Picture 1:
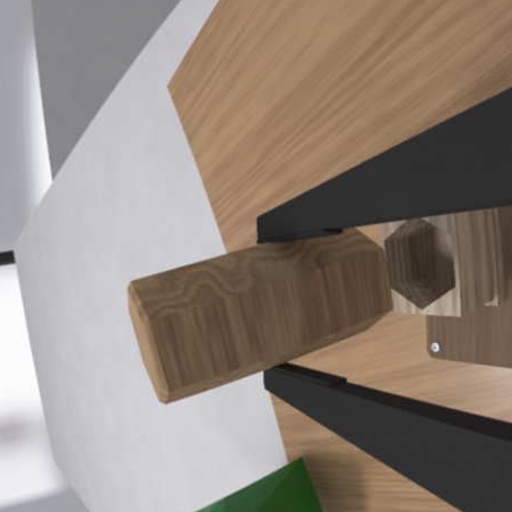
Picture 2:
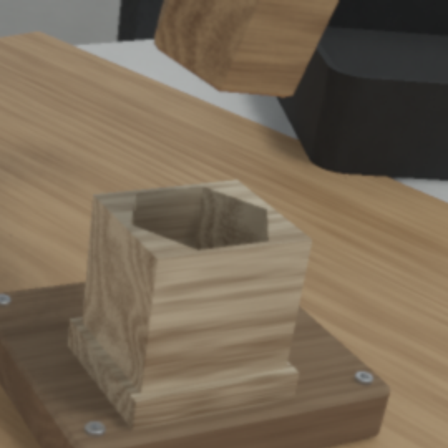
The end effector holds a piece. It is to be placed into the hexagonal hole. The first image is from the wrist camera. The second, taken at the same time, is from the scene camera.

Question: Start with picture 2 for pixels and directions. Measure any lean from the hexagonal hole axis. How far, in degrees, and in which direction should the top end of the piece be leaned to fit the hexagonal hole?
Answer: 14° to the left

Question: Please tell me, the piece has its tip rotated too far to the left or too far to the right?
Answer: Too far to the left.

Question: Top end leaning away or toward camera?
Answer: toward

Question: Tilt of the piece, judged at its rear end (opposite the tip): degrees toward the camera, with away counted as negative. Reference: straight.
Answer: 9°
